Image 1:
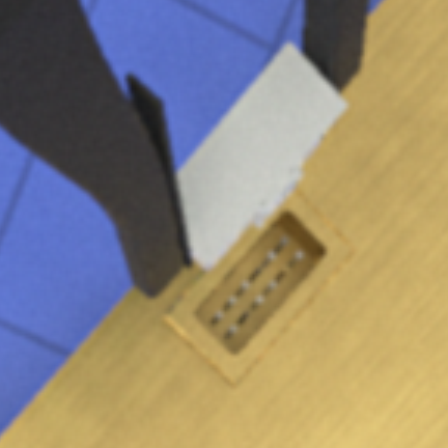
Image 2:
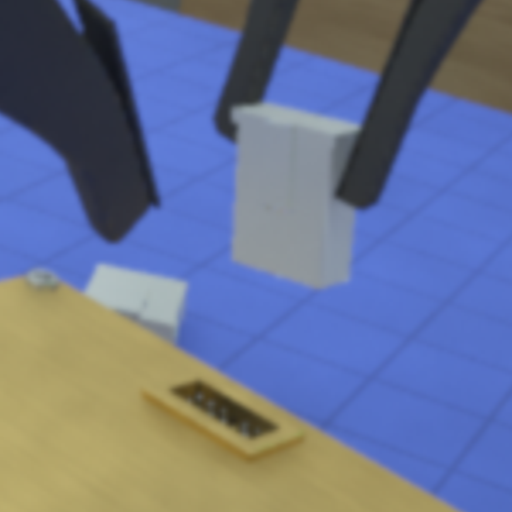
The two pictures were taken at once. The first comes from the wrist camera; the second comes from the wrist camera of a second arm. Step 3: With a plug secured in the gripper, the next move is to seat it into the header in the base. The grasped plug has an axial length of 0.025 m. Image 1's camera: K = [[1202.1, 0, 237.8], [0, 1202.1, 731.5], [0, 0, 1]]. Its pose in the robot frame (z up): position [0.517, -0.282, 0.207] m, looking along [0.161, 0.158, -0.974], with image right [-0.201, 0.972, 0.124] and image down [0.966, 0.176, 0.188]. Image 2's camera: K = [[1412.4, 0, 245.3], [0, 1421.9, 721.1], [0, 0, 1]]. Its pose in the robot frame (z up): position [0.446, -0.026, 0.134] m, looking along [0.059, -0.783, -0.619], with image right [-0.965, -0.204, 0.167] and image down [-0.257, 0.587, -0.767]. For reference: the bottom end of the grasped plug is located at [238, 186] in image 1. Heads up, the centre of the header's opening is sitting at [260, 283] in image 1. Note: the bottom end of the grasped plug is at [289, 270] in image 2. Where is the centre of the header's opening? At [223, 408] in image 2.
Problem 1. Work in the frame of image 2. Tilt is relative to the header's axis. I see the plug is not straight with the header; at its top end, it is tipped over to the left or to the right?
It is tipped to the left.

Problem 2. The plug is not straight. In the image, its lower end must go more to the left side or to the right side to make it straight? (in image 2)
left

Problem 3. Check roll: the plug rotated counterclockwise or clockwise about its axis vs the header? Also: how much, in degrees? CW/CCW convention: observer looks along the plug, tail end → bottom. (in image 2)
0.0°

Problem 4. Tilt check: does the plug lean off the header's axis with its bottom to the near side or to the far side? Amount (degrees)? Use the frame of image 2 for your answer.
Near side, 4.2°

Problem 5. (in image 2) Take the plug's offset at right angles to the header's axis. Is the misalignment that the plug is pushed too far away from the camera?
Yes

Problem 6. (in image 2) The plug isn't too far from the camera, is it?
Yes, it is.
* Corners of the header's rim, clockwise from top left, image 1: [286, 206], [329, 251], [234, 358], [191, 315]
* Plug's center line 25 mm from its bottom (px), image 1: [247, 156]
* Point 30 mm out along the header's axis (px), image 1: [293, 242]
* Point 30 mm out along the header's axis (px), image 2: [251, 248]
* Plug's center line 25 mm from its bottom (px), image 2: [300, 119]
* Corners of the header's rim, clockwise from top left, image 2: [165, 389], [199, 378], [283, 428], [249, 440]
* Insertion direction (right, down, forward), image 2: [-0.17, 0.77, 0.62]
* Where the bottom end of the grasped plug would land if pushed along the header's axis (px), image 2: [264, 399]
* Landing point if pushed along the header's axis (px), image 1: [217, 228]

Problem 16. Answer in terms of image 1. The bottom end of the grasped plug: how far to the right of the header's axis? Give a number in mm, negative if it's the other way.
-6.5

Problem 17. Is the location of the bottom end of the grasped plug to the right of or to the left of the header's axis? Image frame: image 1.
Left
